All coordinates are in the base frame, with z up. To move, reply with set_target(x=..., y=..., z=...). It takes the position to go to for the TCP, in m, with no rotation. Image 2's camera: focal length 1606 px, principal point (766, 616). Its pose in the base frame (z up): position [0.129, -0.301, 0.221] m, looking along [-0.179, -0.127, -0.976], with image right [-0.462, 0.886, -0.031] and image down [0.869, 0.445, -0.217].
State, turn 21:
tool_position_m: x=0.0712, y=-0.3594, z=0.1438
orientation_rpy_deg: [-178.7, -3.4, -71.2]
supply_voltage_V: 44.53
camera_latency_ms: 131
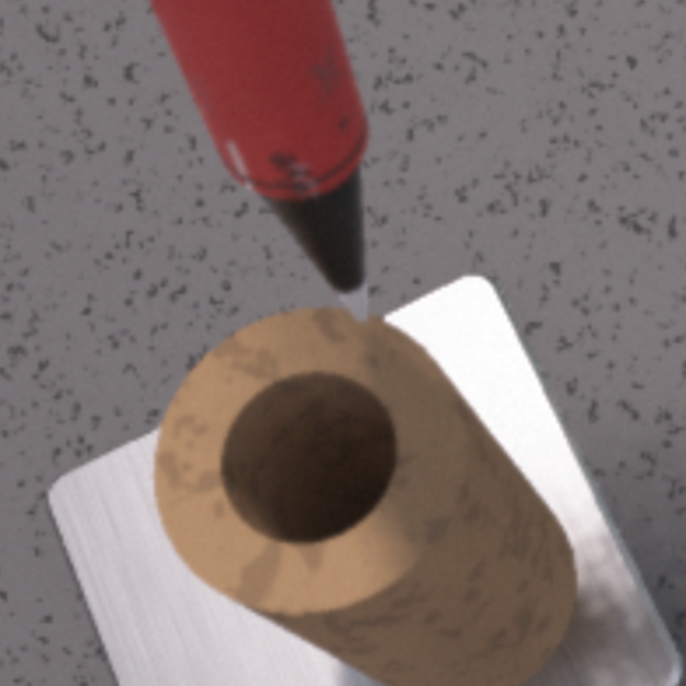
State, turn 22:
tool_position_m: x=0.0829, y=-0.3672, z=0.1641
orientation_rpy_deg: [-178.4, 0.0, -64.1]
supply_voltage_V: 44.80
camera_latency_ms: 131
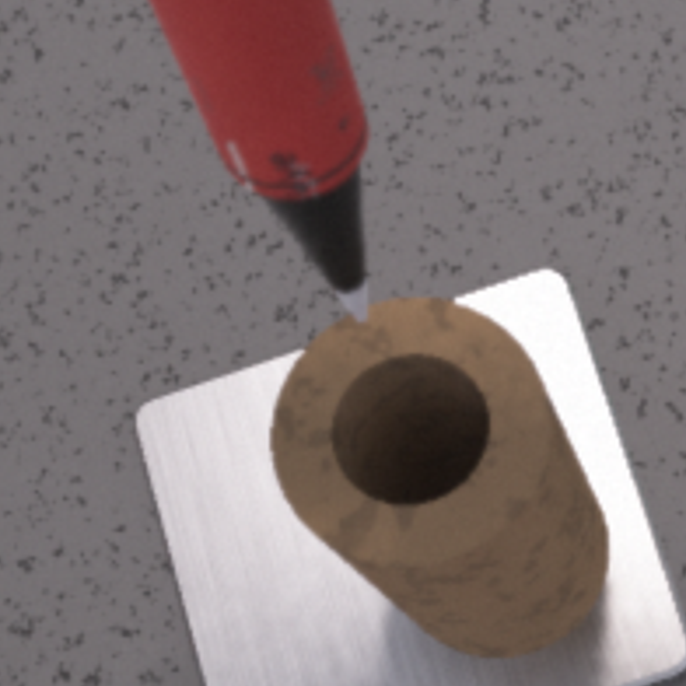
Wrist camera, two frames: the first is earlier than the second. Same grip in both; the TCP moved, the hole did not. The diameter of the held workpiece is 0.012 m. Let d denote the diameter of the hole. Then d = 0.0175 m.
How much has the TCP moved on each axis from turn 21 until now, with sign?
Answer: x=0.0117, y=-0.0078, z=0.0203
